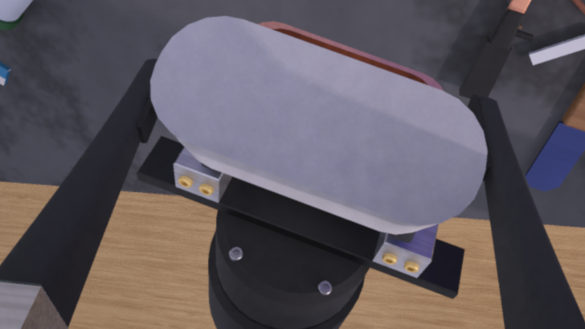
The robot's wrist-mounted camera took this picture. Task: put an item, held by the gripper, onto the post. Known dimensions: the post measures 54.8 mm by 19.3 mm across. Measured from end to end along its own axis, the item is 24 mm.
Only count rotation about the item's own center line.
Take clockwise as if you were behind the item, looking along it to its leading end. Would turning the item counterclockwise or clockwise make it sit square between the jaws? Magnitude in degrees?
Counterclockwise, 14°
